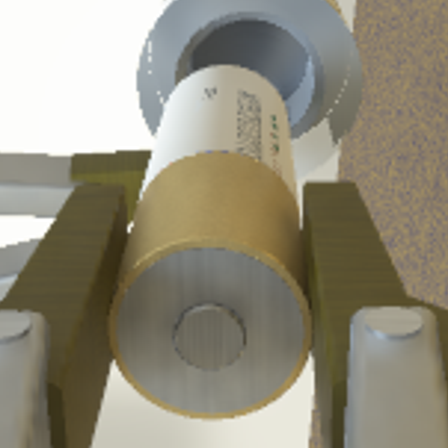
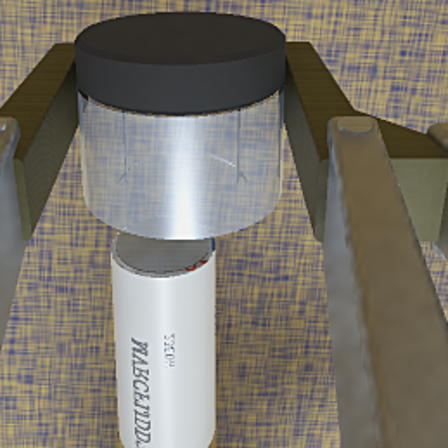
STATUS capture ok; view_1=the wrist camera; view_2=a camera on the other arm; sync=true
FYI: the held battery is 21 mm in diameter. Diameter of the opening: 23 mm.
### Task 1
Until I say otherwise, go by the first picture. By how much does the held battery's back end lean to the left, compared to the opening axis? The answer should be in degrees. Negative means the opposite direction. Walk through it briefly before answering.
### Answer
Tip at (225, 125)
50 mm back along its center line: (216, 250)
If it were straight, that would be at (216, 250)
The difference has a component of 0.0 px to the left
At about 8.36 px/mm, that's 0.0 / 8.36 = 0.0 mm
Its back end leans asin(0.0 / 50) = 0° that way
So: 0
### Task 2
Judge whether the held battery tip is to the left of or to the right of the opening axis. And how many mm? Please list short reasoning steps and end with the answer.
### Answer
Tip at (225, 125), opening at (249, 85)
Gap along the axis ≈ 10.8 mm
Pushed straight in, it lands at (226, 106)
Its miss has a component of 21.9 px to the left
Scale that way ≈ 5.66 px/mm
Offset = 21.9 / 5.66 = 3.9 mm
So: 3.9 mm left
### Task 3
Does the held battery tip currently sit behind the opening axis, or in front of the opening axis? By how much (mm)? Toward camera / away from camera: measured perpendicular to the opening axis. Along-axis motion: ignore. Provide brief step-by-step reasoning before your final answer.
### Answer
The first picture: tip at (225, 125), opening at (249, 85)
The second picture: tip at (163, 242), opening at (182, 183)
Let g be the gap along the axis, d the offset away from the first picture's camera, and s the offset to the right in the first picture
s ≈ -3.9 mm
In the first picture it looks 6.7 mm out along the axis: 0.26 g + 0.96 d + 0.04 s = 6.7
In the second picture it looks 11.4 mm out along the axis: 0.89 g + 0.01 d - 0.46 s = 11.4
Solving: g = 10.7 mm, d = 4.2 mm
So: 4.2 mm behind
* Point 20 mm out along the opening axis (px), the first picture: (249, 118)
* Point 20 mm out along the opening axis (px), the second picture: (183, 270)
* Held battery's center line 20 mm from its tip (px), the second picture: (165, 328)
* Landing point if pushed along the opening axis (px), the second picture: (162, 193)
